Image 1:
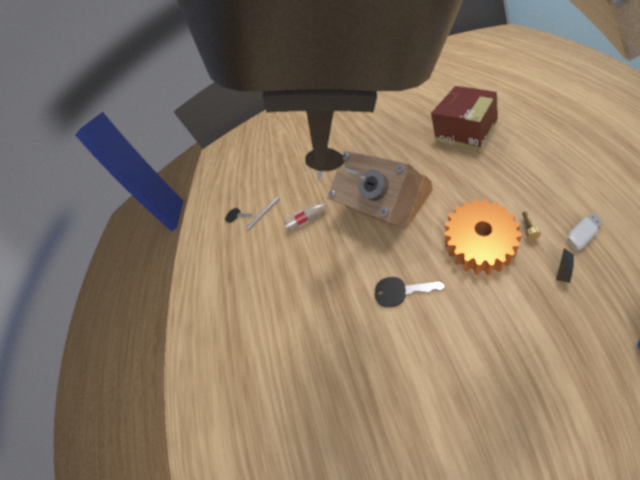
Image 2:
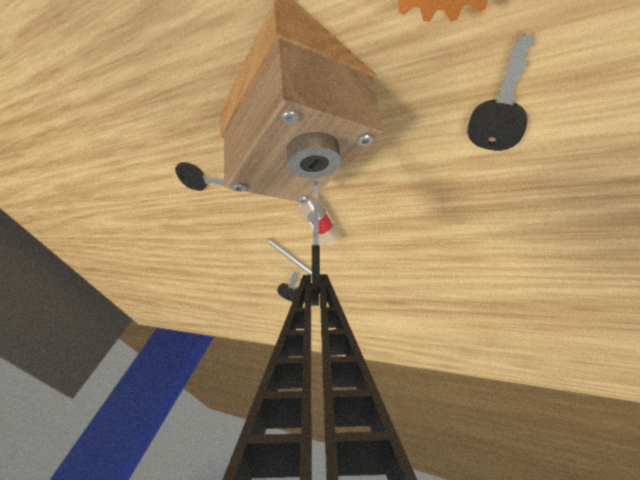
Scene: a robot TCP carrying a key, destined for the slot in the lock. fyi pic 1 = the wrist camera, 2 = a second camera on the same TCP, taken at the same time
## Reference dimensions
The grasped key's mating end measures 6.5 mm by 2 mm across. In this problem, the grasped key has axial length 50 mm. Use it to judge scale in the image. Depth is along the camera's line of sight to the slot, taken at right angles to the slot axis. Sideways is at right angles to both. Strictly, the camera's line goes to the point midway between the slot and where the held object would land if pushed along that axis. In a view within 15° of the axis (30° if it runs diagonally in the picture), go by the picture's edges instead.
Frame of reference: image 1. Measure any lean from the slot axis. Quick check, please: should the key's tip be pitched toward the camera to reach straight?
No
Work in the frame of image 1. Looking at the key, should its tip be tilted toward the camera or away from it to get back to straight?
away
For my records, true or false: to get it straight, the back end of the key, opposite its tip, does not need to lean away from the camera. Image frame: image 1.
True
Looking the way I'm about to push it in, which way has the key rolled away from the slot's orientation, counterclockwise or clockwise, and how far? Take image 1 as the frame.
Counterclockwise, 30°.
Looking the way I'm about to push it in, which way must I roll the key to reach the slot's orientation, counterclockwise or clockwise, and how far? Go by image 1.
Clockwise, 30°.
